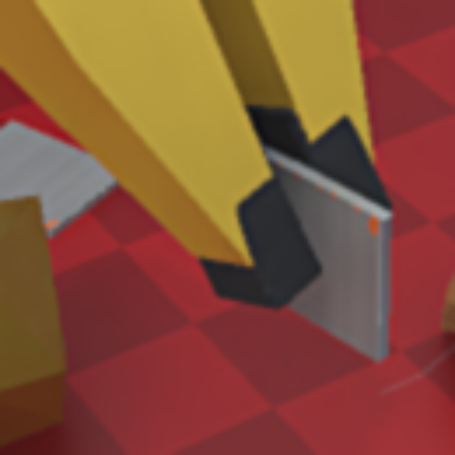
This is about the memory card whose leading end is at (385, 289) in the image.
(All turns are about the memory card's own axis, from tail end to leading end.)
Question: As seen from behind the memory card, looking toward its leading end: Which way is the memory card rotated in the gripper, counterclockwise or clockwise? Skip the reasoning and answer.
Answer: Counterclockwise
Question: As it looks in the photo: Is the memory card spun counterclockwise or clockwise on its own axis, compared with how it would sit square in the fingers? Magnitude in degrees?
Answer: 12° clockwise
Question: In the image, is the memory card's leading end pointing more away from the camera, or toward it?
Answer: Toward
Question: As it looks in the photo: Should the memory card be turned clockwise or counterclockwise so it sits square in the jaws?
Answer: Counterclockwise
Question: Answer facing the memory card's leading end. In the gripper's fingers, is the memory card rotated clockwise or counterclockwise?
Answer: Clockwise
